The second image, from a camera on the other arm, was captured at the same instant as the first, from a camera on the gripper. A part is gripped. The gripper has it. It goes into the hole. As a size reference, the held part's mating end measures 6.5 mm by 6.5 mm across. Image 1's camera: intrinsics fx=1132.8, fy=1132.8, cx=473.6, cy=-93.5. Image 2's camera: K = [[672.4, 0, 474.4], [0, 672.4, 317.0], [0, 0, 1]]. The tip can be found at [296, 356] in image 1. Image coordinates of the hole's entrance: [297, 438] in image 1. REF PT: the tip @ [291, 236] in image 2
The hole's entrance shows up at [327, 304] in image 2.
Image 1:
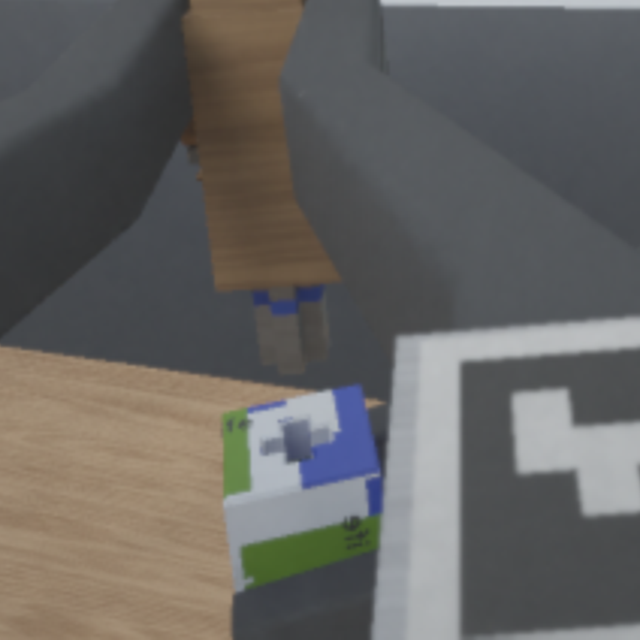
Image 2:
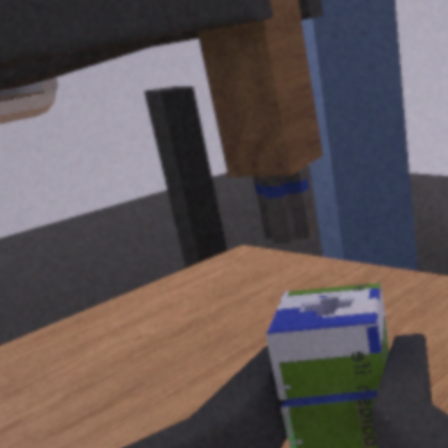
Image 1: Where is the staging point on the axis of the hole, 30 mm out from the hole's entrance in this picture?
[264, 163]

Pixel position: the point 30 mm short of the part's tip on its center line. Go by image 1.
[261, 64]

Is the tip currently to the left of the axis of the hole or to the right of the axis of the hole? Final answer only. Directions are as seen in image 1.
Right

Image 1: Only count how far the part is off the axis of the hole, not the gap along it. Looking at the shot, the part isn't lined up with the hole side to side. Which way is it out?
Right

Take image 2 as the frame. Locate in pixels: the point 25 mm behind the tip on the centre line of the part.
[254, 40]

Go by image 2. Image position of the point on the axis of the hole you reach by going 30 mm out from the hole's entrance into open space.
[290, 88]

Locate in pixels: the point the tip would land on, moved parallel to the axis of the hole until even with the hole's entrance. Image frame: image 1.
[308, 455]

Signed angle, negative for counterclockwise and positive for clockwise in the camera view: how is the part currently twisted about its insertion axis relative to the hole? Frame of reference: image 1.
13°

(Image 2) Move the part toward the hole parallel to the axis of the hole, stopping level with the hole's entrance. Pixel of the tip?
[304, 309]

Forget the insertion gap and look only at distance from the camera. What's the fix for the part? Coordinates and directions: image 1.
Move it away from the camera.

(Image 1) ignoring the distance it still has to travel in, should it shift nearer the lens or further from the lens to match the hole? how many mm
further from the lens, 3.1 mm
